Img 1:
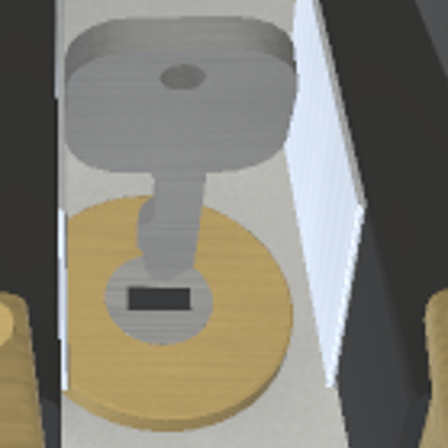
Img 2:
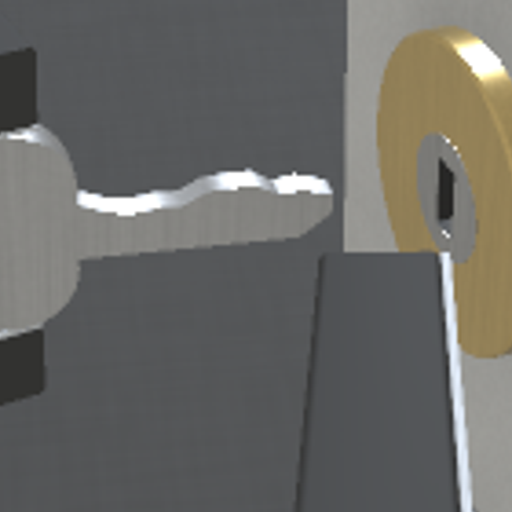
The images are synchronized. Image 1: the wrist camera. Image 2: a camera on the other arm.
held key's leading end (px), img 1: (160, 269)
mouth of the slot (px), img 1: (158, 298)
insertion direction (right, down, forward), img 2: [0.92, -0.26, 0.30]
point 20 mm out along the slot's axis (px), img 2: (251, 246)
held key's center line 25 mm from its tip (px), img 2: (65, 221)
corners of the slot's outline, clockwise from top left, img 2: (439, 156), (455, 174), (451, 240), (436, 222)
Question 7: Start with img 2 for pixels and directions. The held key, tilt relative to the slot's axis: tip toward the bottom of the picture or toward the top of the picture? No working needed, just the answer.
down
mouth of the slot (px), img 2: (445, 198)
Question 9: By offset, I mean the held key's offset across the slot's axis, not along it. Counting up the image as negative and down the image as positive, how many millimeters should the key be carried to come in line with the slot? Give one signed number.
+3 mm
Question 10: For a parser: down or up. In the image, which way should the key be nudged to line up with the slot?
down
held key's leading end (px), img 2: (328, 196)
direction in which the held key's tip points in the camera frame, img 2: [0.96, -0.12, 0.23]
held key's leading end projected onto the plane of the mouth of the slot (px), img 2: (430, 171)
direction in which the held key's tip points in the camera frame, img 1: [0.02, 0.56, 0.83]
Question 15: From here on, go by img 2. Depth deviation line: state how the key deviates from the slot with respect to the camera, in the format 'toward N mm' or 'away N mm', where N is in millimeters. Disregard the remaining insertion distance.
away 2 mm
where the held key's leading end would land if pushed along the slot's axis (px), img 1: (151, 322)
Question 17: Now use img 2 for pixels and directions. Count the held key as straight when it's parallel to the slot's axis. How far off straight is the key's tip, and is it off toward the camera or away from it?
5°, toward the camera
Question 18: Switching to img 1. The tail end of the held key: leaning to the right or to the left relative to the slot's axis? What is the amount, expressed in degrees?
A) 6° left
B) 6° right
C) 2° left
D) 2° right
C
